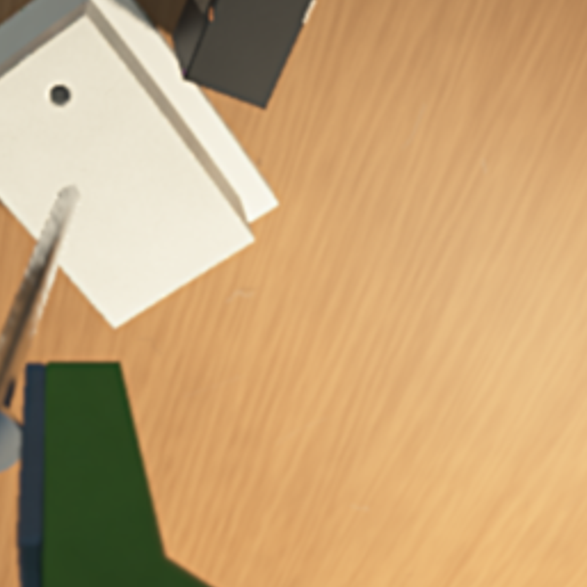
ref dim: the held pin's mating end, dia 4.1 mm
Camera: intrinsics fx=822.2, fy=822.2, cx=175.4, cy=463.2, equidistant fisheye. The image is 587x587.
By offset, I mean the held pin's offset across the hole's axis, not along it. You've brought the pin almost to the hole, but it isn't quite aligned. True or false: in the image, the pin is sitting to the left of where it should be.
False

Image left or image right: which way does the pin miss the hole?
Image right

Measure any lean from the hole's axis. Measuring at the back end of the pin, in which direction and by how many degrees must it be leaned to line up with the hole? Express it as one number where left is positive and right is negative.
-4.5°

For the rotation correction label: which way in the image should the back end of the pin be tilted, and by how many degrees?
Right, 4.5°

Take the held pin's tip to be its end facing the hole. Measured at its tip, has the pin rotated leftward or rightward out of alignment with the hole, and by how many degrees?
Rightward, 4.5°

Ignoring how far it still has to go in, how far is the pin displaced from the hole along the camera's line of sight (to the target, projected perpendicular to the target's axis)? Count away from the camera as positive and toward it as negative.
+7 mm
